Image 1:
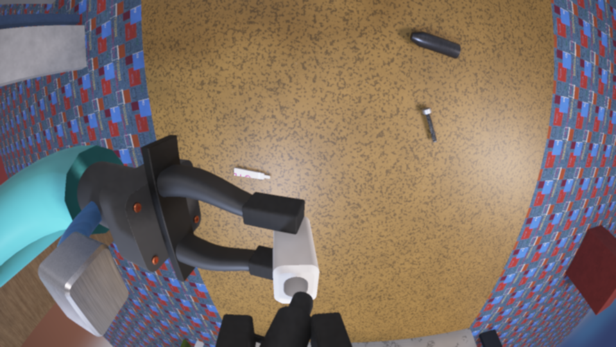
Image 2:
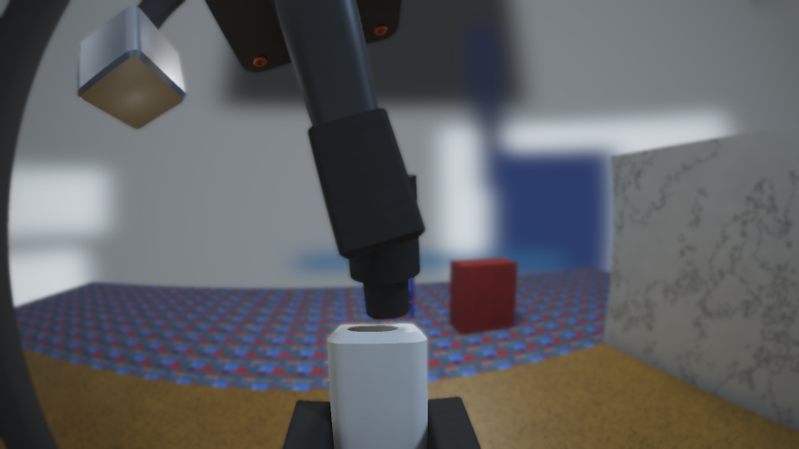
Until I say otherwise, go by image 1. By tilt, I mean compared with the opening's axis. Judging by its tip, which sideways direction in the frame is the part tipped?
Right
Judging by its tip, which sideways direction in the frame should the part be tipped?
Left
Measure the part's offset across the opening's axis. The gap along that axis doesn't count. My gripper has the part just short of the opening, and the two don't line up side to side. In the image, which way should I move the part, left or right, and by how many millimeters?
Left, 2 mm
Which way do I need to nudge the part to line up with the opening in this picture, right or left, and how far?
Left, 2 mm
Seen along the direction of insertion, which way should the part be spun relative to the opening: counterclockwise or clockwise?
It should be spun clockwise.
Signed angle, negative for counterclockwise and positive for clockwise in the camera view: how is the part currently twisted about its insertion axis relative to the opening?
-3.3°
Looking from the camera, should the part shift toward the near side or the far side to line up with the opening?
Near side
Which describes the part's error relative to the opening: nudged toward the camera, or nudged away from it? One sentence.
It's nudged away from the camera.
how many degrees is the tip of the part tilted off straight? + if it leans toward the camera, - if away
-5.9°
